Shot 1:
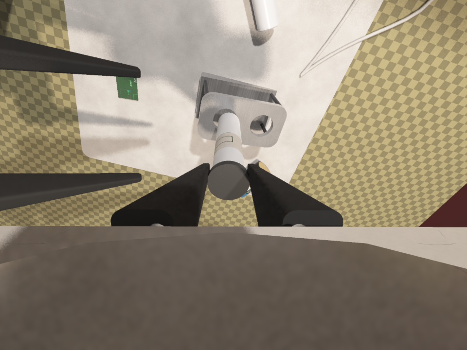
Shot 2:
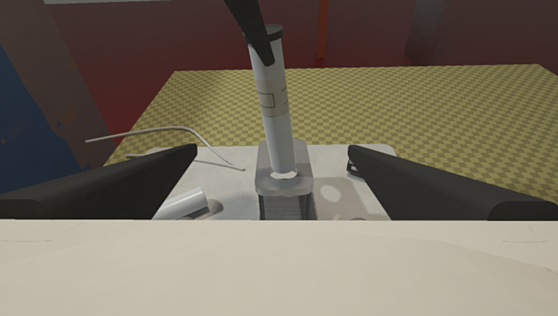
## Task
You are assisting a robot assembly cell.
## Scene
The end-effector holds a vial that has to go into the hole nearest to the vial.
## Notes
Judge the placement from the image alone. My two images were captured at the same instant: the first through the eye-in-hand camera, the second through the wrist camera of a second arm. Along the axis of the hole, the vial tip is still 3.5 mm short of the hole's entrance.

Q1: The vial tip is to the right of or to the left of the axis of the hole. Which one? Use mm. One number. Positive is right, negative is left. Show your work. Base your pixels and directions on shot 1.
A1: Tip at [228, 122], hole at [225, 120]
Gap along the axis ≈ 3.5 mm
Pushed straight in, it lands at [228, 121]
Its miss has a component of 2.8 px right
Scale that way ≈ 0.86 px/mm
Offset = 2.8 / 0.86 = 3.3 mm
Answer: 3.3
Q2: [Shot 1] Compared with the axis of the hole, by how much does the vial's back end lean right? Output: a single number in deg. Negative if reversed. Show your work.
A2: Tip at [228, 122]
50 mm back along its center line: [228, 139]
If it were straight, that would be at [234, 144]
The difference has a component of 4.4 px left
At about 1.01 px/mm, that's 4.4 / 1.01 = 4.4 mm
Its back end leans asin(4.4 / 50) = 5° that way, so its tip points right
Answer: -5
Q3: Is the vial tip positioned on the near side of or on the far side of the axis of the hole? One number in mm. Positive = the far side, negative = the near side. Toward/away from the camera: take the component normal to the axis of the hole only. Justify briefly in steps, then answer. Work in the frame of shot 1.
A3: Shot 1: tip at [228, 122], hole at [225, 120]
Shot 2: tip at [284, 166], hole at [283, 171]
Let g be the gap along the axis, d the offset away from shot 1's camera, and s the offset to the right in shot 1
s ≈ 3.3 mm
In shot 1 it looks 3.7 mm out along the axis: 0.43 g + 0.9 d - 0.01 s = 3.7
In shot 2 it looks 5.1 mm out along the axis: 0.84 g + 0.24 d + 0.49 s = 5.1
Solving: g = 3.4 mm, d = 2.5 mm
Answer: 2.5
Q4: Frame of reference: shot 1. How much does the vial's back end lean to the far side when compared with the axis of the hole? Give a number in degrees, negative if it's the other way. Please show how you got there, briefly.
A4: If it were straight, the vial would be seen about 26° from end-on
It's seen about 18° from end-on
Its back end leans 26 - 18 = 8° to the near side, so its tip points to the far side
Answer: -8
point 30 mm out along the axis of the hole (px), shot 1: [228, 132]
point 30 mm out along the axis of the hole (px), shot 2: [282, 144]
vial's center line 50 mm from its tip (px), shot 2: [277, 123]
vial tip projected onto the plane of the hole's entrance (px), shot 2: [284, 169]
